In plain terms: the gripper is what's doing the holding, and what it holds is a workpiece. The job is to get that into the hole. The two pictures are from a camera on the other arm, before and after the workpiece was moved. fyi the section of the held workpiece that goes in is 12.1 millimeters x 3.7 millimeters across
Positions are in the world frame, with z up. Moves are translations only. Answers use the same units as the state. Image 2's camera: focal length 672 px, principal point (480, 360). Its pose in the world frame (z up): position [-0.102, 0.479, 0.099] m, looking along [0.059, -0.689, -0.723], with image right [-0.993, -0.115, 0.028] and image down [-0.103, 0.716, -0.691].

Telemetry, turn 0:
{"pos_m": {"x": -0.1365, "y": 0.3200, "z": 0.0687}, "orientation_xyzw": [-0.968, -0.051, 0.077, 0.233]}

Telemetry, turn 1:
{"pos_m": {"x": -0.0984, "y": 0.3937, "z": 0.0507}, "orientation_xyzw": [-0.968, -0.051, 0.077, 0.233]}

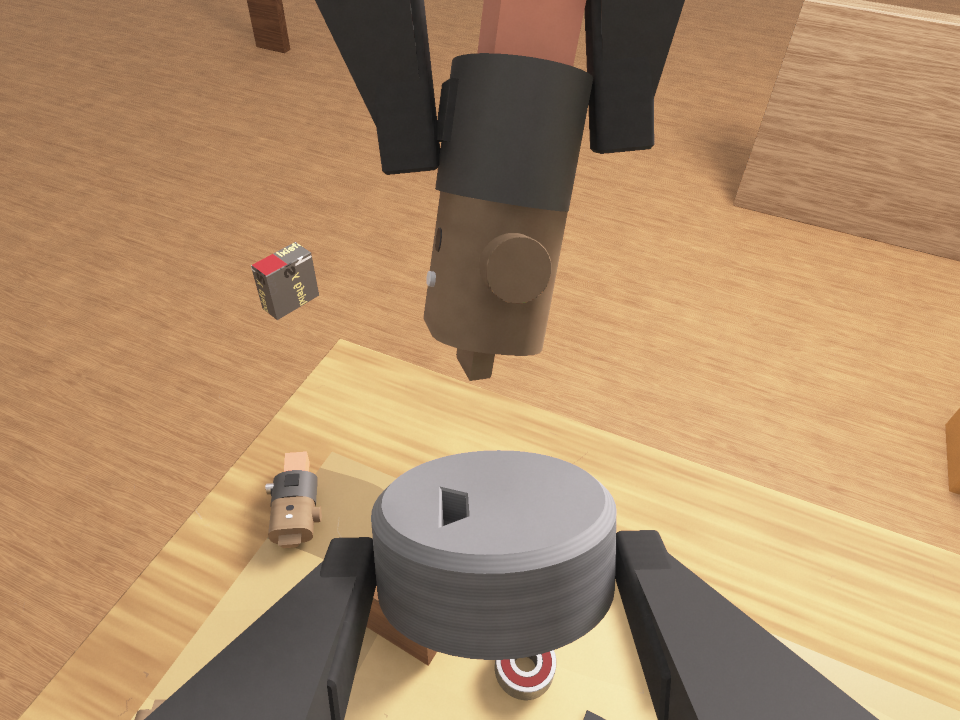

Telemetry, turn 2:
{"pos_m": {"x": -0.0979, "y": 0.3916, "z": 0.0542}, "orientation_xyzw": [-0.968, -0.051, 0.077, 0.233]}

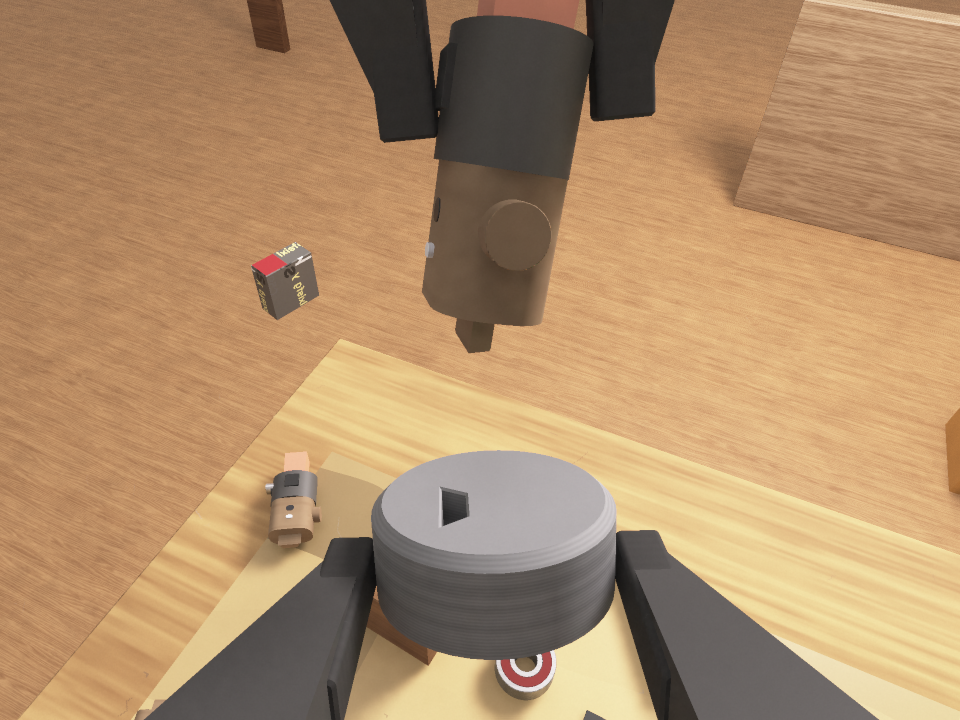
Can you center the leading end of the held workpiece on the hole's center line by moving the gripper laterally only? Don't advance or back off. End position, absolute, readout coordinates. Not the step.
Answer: {"x": -0.0938, "y": 0.3922, "z": 0.0540}
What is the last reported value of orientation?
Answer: [-0.968, -0.051, 0.077, 0.233]
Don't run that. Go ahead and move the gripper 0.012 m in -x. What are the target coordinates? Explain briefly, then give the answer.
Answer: Now at {"x": -0.0979, "y": 0.3916, "z": 0.0542}
Move by {"x": -0.0120, "y": 0.0000, "z": 0.0000}
x: -0.0979 - 0.0120 = -0.1099
y: 0.3916 + 0.0000 = 0.3916
z: 0.0542 + 0.0000 = 0.0542
Final answer: {"x": -0.1099, "y": 0.3916, "z": 0.0542}
